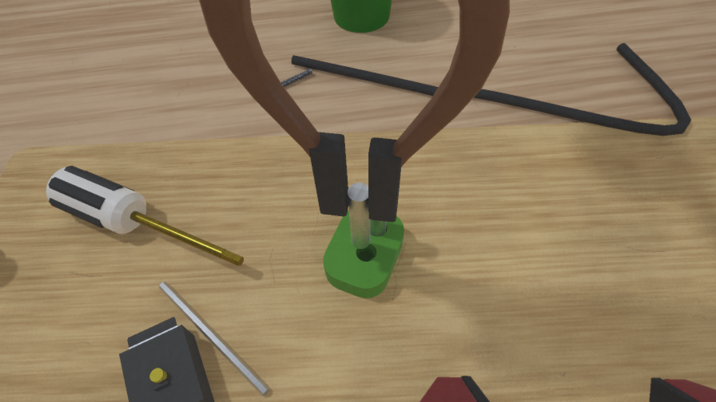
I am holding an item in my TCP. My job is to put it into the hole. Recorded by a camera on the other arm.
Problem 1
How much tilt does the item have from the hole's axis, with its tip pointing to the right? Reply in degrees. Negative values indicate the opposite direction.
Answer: -0.3
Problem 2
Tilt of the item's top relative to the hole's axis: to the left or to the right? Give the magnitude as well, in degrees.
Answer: 0.3 degrees right
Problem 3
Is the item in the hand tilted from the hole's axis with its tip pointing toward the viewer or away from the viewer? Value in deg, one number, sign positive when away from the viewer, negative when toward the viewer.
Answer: +0.6
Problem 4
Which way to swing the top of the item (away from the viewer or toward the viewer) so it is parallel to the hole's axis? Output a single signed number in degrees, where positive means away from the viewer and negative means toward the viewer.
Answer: +0.6
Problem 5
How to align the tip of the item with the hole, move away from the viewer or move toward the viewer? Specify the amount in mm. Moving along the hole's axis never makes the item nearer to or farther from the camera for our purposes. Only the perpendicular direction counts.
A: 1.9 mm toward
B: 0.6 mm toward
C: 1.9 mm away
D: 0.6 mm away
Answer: A
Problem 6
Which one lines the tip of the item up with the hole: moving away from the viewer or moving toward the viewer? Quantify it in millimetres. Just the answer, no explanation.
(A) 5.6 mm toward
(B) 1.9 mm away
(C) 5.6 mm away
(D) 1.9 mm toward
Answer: D
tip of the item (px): (360, 240)
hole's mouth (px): (366, 252)
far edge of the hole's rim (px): (365, 243)
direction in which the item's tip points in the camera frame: [0.02, 0.54, 0.84]
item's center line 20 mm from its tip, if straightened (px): (359, 217)
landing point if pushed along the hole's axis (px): (361, 248)
